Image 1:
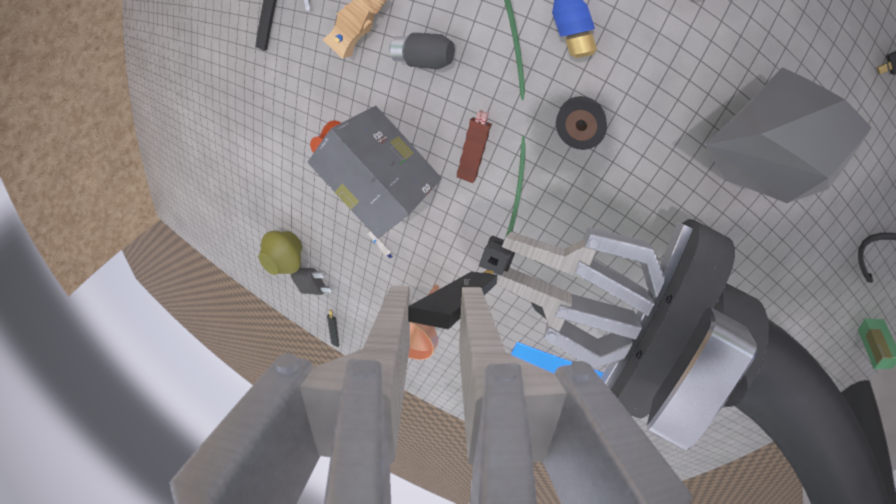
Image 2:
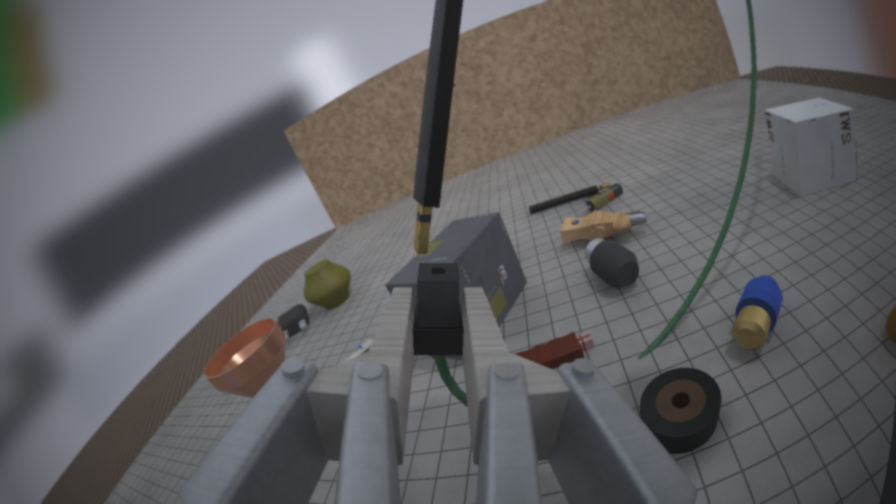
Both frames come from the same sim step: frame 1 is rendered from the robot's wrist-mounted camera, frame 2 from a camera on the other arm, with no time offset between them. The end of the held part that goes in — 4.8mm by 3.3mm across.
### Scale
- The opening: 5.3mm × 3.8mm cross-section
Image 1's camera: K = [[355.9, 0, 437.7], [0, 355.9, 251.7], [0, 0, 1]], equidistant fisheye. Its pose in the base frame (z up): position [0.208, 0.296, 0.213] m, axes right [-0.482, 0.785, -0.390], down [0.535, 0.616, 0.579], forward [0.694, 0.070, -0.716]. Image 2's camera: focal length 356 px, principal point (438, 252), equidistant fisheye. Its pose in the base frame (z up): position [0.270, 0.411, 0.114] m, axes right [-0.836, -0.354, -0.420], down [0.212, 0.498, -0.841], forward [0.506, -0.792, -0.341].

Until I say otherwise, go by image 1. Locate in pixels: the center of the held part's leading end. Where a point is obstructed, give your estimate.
(489, 273)
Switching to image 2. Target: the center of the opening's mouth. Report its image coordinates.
(438, 270)
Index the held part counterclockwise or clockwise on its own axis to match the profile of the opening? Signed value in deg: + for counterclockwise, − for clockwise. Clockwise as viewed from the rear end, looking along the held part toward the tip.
-15
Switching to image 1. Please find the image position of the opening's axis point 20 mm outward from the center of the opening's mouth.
(485, 270)
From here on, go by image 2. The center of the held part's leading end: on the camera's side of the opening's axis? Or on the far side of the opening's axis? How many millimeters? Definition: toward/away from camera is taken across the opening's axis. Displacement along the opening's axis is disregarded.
camera's side, 0.9 mm
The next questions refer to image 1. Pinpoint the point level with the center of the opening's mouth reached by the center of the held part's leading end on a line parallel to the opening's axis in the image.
(492, 270)
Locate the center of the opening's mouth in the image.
(493, 261)
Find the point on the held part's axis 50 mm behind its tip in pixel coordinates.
(462, 292)
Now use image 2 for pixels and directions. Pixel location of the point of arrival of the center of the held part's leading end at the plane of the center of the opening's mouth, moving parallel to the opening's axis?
(420, 271)
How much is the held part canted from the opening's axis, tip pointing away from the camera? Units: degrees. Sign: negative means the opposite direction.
-2
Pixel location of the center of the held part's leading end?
(420, 251)
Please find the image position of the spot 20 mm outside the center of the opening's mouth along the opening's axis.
(438, 201)
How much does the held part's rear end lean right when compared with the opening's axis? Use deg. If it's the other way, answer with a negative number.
6
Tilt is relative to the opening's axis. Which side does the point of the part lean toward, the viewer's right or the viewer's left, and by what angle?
The viewer's left, 6°
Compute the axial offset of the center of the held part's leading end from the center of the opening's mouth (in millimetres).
6.0 mm
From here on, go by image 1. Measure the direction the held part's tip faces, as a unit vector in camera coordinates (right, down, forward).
[0.34, -0.09, 0.94]
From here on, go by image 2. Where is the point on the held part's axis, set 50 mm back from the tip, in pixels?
(440, 68)
